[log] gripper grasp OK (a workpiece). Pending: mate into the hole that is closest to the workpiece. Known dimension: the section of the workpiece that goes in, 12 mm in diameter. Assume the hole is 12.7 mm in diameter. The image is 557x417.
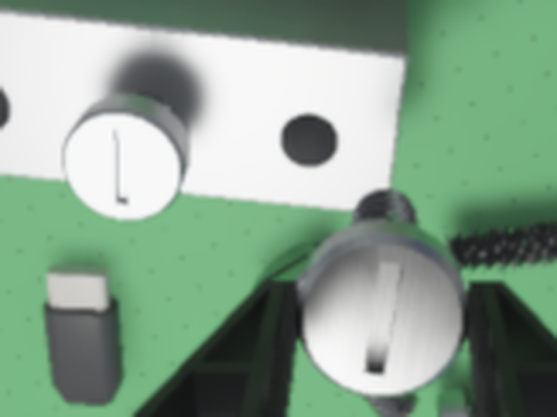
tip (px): (384, 218)
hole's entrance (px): (309, 140)
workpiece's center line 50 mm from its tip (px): (382, 311)
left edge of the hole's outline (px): (278, 138)
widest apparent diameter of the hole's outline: 62 px
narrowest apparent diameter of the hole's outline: 57 px
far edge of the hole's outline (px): (307, 169)
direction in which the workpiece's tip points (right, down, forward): [0.01, -0.27, 0.96]
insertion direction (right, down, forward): [0.00, -0.48, 0.88]
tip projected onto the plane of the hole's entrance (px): (384, 152)
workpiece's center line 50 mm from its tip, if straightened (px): (384, 386)

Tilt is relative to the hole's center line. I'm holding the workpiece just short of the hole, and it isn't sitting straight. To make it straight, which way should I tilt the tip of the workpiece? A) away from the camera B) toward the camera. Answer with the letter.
B

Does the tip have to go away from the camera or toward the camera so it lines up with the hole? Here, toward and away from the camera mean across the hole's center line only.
toward

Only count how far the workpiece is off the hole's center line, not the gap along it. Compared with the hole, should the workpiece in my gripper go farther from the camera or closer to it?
It should go closer to the camera.
